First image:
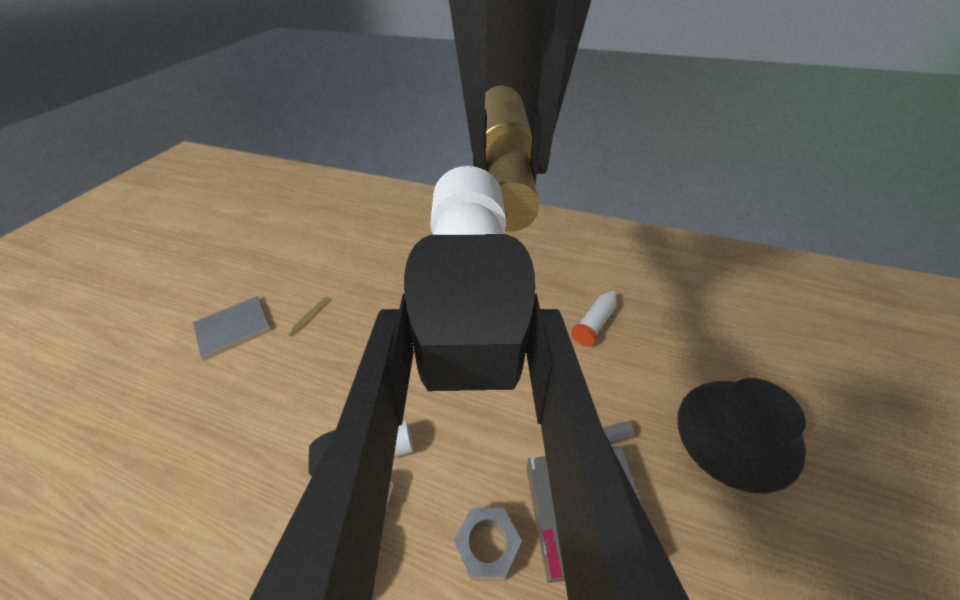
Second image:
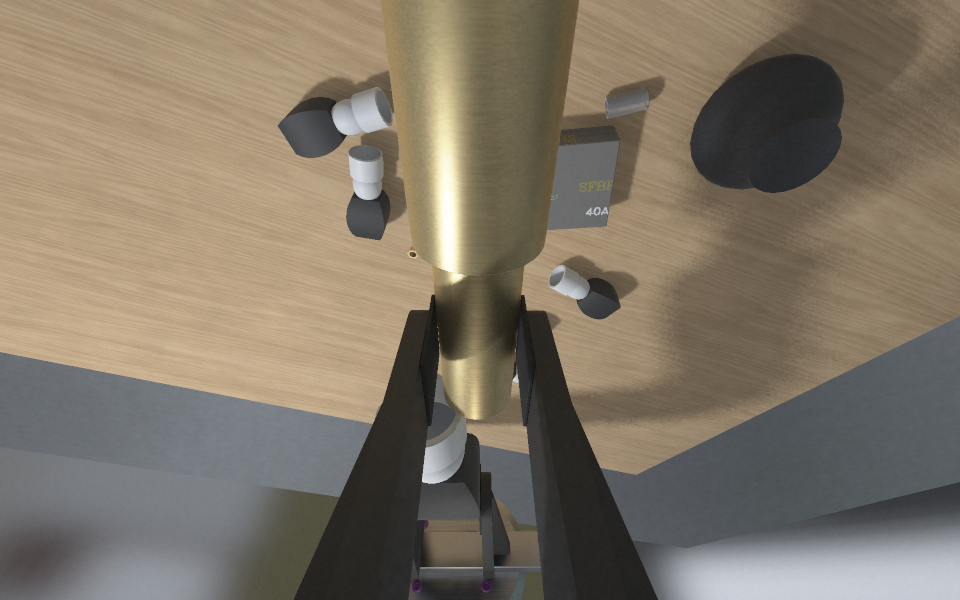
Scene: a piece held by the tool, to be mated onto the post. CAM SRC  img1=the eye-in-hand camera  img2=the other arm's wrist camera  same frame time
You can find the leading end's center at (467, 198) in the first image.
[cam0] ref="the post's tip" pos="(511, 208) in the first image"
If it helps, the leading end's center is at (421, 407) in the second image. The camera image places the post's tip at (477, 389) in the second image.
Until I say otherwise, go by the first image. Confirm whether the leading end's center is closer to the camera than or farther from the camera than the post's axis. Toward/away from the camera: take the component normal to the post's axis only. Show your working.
The first image: leading end at (467, 198), post at (511, 208)
The second image: leading end at (421, 407), post at (477, 389)
Let g be the gap along the axis, d the offset away from the first image's camera, and s the offset to the right in the first image
s ≈ -16.3 mm
In the first image it looks -5.6 mm out along the axis: 0.48 g + 0.87 d + 0.1 s = -5.6
In the second image it looks 5.2 mm out along the axis: 0.58 g - 0.81 d + 0.05 s = 5.2
Solving: g = 2.3 mm, d = -5.8 mm
So: closer
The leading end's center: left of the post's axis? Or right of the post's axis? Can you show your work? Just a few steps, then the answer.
Leading end at (467, 198), post at (511, 208)
Gap along the axis ≈ 2.3 mm
Pushed straight on, it lands at (468, 195)
Its miss has a component of 43.5 px left
Scale that way ≈ 2.67 px/mm
Offset = 43.5 / 2.67 = 16.3 mm
So: left
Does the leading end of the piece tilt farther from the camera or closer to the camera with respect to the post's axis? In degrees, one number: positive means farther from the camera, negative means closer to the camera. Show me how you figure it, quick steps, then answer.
If it were straight, the piece would be seen about 27° from end-on
It's seen about 30° from end-on
Its rear end leans 30 - 27 = 3° farther from the camera, so its leading end points closer to the camera
So: -3
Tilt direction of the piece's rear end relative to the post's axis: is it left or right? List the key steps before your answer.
Leading end at (467, 198)
50 mm back along its center line: (469, 293)
If it were straight, that would be at (462, 285)
The difference has a component of 6.8 px right
At about 3.69 px/mm, that's 6.8 / 3.69 = 1.8 mm
Its rear end leans asin(1.8 / 50) = 2° that way, so its leading end points left
So: right
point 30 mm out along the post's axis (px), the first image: (517, 253)
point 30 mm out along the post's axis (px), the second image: (477, 439)
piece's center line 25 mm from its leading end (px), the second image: (432, 444)
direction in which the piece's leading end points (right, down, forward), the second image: [-0.03, -0.71, -0.70]
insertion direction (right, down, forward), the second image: [0.01, -0.75, -0.66]
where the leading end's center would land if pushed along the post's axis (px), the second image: (421, 402)
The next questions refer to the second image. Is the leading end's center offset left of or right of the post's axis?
left
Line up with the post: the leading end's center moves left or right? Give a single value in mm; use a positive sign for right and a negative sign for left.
17.0
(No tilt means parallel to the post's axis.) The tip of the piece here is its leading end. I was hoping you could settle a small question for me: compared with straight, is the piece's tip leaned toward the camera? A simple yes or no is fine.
Yes
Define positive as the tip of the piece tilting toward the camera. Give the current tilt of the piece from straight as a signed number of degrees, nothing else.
3
